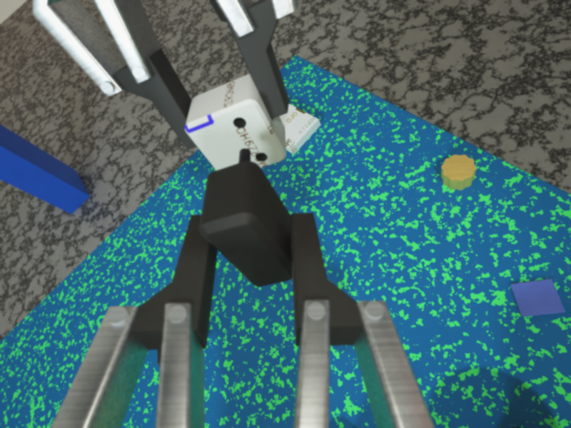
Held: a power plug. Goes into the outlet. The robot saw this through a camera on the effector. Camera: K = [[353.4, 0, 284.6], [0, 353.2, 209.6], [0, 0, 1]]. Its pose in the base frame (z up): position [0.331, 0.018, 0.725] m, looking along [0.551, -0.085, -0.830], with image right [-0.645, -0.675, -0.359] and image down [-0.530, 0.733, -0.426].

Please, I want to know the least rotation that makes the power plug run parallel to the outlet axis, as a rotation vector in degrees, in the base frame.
[0, 0, 0]
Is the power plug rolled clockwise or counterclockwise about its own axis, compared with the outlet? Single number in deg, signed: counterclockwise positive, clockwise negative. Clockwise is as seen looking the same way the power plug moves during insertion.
-1
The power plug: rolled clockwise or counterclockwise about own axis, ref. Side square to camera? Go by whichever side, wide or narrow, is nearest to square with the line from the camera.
counterclockwise
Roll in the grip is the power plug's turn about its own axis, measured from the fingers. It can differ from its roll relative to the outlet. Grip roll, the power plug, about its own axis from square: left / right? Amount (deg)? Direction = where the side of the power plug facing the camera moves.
left, 22°
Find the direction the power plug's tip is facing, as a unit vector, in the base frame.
[0.78, -0.60, -0.20]
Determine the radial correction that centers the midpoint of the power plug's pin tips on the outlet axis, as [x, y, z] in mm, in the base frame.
[0.9, -0.5, 5.2]
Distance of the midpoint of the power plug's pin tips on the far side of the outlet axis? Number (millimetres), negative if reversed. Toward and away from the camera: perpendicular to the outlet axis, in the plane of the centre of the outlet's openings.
+4.6
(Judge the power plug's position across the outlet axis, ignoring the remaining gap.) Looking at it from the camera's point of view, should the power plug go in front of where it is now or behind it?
front
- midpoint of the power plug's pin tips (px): (256, 168)
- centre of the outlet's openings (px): (251, 140)
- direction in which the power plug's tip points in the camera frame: [-0.02, -0.77, 0.64]
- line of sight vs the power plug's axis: 44°
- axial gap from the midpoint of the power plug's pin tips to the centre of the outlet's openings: 11.2 mm
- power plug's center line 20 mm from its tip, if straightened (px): (254, 207)
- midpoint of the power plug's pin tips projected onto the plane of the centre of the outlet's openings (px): (257, 150)
